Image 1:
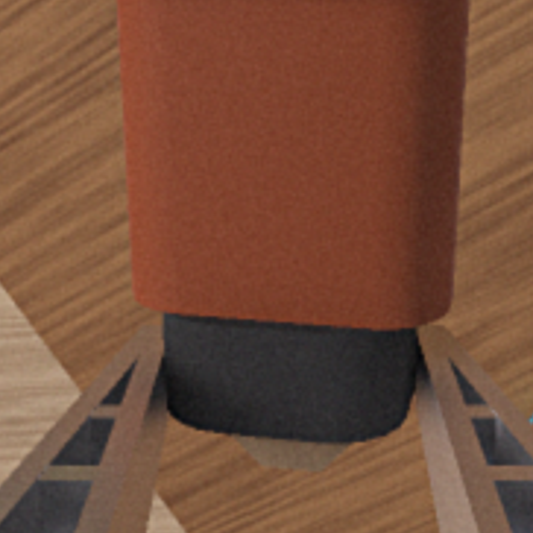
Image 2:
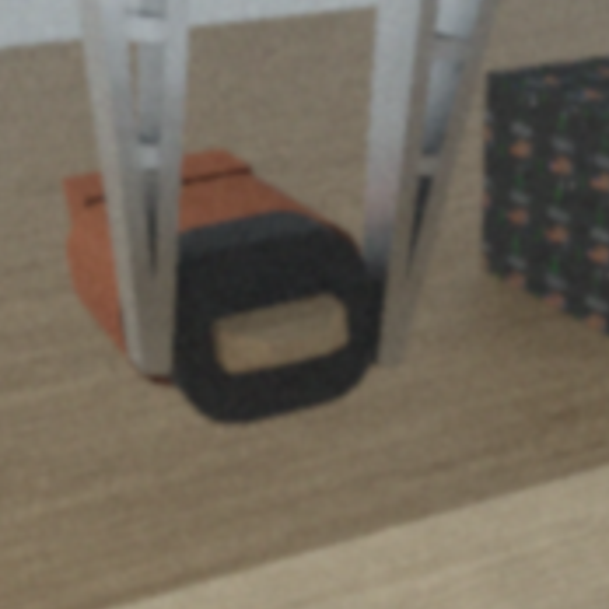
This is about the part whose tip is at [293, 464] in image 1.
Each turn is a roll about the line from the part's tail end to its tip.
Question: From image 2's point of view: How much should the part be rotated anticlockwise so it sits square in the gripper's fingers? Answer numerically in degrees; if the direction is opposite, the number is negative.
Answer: -12
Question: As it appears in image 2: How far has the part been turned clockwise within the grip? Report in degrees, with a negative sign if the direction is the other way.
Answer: -12
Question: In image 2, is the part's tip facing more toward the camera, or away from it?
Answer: toward
